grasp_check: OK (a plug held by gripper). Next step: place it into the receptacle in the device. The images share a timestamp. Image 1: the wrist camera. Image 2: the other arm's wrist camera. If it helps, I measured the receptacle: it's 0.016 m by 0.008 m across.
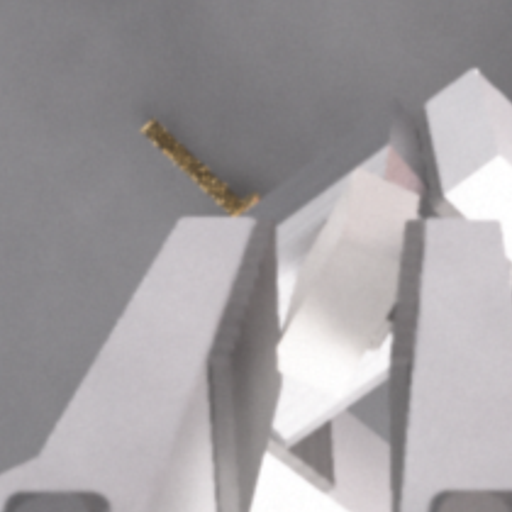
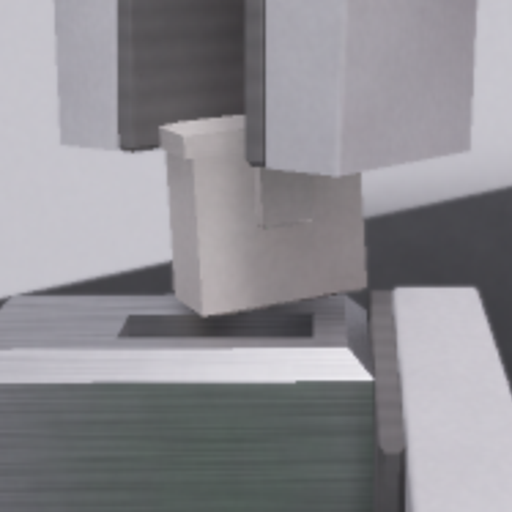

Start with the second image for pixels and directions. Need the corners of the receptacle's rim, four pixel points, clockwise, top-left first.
[129, 314], [314, 313], [313, 337], [116, 338]
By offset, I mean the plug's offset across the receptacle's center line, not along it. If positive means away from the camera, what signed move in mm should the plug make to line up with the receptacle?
-7.9 mm
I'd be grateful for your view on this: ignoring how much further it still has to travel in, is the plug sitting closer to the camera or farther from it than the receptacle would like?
farther
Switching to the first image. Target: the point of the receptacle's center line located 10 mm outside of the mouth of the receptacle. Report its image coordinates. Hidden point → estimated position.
[368, 351]
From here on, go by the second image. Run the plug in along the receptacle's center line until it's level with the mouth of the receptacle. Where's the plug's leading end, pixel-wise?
[271, 302]
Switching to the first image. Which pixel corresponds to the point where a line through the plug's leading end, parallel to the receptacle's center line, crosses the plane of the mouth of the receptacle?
[357, 231]
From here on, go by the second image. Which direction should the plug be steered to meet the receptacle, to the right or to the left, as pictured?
It should be steered to the left.
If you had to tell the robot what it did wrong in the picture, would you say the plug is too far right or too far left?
I'd say it's too far right.
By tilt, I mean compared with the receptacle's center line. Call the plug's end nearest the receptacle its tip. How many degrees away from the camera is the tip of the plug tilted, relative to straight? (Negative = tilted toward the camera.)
2.0°
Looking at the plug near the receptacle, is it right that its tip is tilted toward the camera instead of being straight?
No
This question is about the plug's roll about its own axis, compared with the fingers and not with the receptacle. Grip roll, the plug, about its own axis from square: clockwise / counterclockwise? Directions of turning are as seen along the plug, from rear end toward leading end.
Clockwise
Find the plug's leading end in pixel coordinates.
[271, 295]
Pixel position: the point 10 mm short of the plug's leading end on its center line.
[264, 185]
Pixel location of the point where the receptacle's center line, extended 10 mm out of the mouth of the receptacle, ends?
[217, 207]
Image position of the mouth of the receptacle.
[218, 325]
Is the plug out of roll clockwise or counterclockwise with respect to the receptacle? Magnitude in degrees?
24.0° counterclockwise
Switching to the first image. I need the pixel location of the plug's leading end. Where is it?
[357, 234]
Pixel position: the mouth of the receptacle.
[375, 303]
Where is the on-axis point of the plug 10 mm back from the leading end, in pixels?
[347, 284]
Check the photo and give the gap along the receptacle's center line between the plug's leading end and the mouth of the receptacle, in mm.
0.7
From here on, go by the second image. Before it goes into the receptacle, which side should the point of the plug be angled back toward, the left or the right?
It should be angled back toward the left.
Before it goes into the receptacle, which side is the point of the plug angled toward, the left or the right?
It's angled toward the right.
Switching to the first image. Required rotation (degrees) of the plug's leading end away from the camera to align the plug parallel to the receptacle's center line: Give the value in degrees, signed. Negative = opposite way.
3.8
